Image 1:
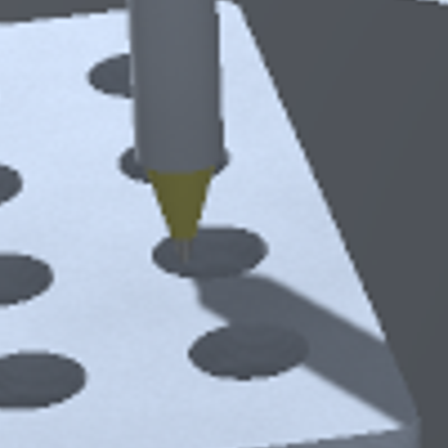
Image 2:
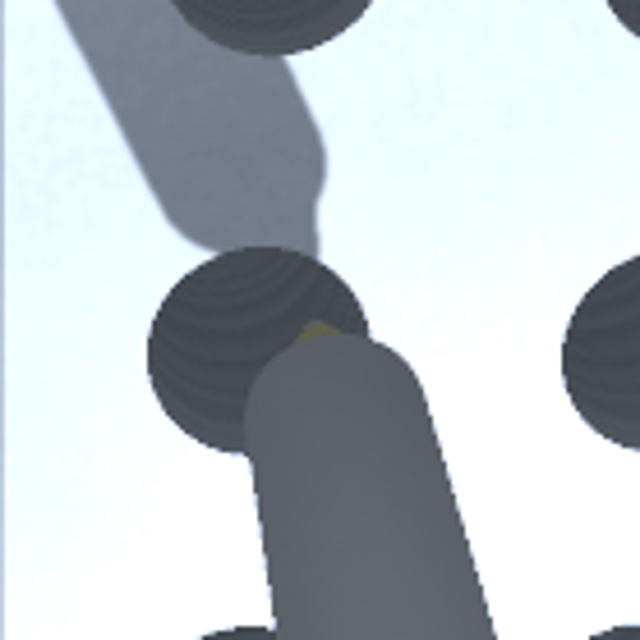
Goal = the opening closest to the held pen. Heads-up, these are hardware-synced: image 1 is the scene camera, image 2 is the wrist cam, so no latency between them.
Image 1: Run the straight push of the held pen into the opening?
Not yet. Tilt the held pen's tail end 2° toward the viewer, pivoting on its leading end. Move the held pen 3 mm to the right and 2 mm away from the viewer. Then slide it straight in.
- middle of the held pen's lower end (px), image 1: (184, 260)
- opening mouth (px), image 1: (210, 252)
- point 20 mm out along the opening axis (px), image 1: (197, 75)
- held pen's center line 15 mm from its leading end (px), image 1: (178, 126)
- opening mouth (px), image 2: (259, 353)
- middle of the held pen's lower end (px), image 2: (315, 327)
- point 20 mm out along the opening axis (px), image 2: (300, 503)
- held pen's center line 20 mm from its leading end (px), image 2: (351, 488)
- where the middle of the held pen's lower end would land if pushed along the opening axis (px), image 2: (315, 326)
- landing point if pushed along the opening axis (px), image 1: (184, 262)

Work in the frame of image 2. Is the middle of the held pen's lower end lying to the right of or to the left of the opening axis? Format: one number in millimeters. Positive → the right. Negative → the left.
3

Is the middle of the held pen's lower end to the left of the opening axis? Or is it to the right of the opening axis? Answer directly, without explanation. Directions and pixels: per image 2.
right
